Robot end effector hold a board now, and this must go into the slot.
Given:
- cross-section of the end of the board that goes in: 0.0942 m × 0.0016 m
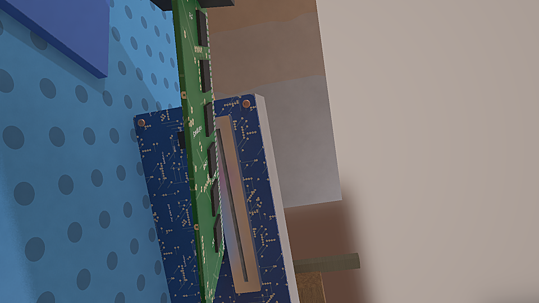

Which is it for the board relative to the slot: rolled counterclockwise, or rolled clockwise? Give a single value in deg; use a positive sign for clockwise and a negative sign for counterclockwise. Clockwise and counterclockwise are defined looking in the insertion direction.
9

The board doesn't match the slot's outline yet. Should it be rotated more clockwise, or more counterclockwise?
It should be rotated more counterclockwise.

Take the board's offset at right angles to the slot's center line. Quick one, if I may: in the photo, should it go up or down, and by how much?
Down, 45.3 mm

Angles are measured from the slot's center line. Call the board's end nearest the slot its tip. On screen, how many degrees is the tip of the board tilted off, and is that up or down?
9°, up

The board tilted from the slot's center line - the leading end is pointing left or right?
left

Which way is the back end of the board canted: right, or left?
It's canted right.

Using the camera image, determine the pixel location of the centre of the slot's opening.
(232, 206)

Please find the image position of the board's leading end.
(214, 140)

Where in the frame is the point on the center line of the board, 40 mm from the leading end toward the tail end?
(192, 175)

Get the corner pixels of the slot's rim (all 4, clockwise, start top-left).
(216, 131), (220, 131), (247, 279), (243, 279)

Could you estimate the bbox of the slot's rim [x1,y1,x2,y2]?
[216, 131, 247, 279]

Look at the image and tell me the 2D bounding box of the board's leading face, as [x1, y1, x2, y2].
[203, 16, 224, 244]

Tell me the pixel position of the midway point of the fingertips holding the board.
(201, 159)

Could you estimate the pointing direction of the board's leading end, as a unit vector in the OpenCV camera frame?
[-0.01, -0.26, 0.97]

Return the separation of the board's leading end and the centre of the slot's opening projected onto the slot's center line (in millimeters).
66.1 mm

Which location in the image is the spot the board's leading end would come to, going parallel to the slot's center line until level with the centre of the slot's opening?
(245, 131)

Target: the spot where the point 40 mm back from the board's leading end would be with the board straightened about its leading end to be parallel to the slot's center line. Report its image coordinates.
(173, 152)

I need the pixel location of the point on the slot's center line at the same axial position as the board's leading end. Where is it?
(196, 252)
